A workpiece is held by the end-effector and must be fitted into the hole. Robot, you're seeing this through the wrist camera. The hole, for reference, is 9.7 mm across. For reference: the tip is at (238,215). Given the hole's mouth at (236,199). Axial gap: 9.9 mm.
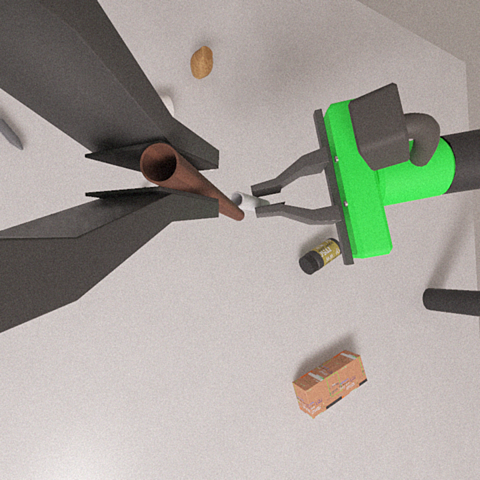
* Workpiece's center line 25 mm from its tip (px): (233,211)
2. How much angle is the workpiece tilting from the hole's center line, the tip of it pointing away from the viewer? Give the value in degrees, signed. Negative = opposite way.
19
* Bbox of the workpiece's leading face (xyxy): [232, 209, 244, 221]
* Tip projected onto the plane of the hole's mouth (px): (244,215)
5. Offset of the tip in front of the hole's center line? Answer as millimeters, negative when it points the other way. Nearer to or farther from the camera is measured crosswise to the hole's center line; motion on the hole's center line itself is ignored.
9.1
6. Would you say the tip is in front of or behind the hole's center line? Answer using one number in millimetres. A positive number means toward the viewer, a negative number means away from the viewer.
9.1
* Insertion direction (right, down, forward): [0.44, -0.02, 0.90]
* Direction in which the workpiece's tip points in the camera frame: [0.11, -0.01, 0.99]
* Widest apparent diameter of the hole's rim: 13 px
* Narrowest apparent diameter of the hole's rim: 12 px
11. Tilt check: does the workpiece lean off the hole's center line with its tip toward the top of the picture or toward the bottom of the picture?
Down
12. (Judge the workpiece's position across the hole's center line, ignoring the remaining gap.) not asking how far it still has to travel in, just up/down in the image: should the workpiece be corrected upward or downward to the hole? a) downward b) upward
b
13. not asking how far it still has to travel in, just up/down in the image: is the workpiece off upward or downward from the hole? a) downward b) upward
a
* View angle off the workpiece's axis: 8°
